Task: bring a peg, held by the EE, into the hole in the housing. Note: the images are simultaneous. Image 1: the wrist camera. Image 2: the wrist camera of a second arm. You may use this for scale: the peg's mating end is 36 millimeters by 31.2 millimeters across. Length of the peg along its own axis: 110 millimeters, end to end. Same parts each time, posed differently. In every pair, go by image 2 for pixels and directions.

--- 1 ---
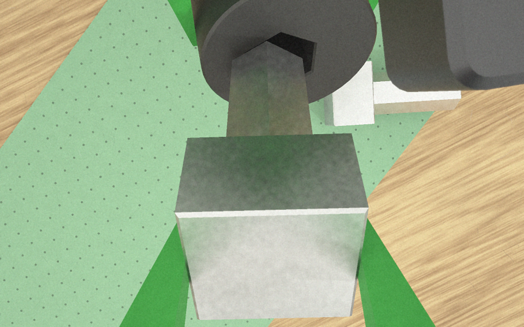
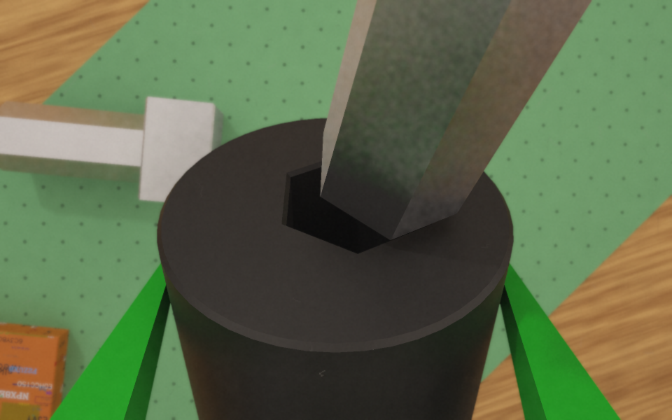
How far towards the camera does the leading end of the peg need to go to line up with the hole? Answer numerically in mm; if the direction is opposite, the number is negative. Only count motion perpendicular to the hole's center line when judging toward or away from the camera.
-1
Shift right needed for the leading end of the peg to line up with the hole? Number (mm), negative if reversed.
-7
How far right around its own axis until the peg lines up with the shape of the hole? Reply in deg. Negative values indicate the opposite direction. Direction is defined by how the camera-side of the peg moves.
0.0
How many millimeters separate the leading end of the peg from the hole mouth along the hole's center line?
7 mm

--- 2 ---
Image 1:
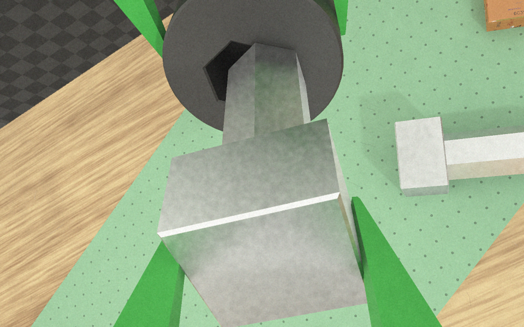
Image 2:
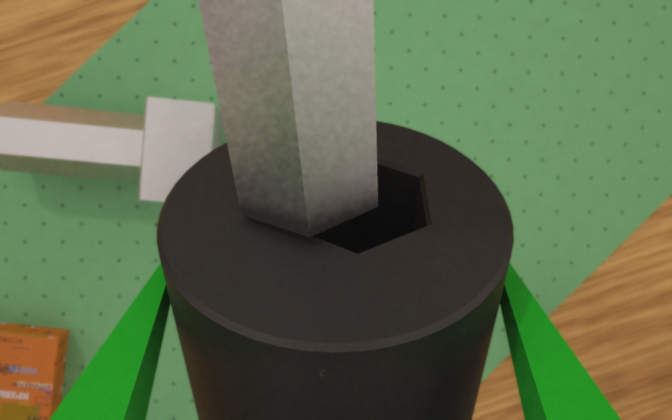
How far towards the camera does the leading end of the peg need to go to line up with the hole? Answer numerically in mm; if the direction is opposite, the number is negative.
1
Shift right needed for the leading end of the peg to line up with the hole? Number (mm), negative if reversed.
11
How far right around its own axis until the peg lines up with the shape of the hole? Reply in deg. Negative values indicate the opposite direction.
-1.3
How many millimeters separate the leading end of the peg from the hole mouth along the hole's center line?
1 mm

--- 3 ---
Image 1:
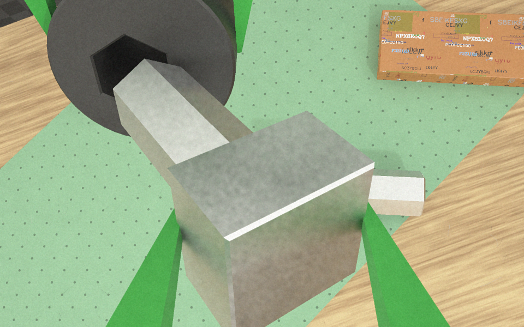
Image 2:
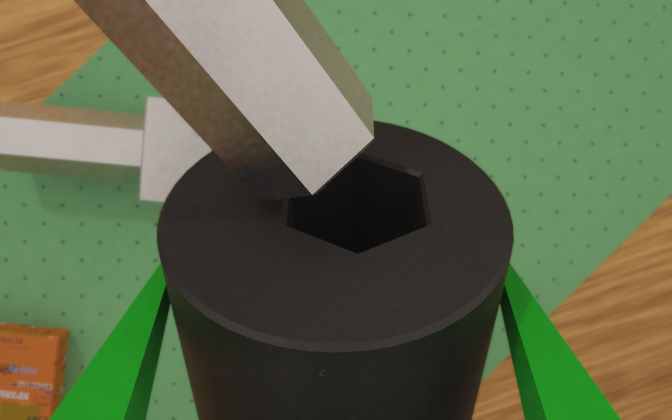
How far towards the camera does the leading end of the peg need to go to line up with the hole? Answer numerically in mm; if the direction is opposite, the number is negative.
4
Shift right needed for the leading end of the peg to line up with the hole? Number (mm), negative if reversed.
9
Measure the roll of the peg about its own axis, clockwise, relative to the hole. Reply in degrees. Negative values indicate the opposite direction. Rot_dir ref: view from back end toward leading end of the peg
1.0
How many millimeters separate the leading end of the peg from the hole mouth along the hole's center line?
10 mm
